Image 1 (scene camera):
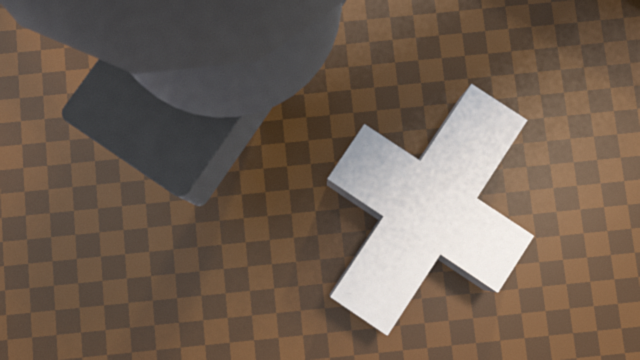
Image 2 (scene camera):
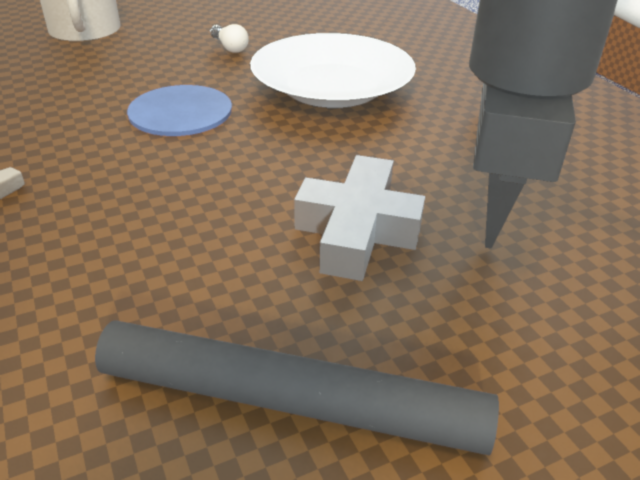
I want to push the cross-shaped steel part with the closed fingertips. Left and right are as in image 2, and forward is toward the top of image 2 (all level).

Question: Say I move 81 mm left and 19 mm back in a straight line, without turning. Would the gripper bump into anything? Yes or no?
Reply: Yes
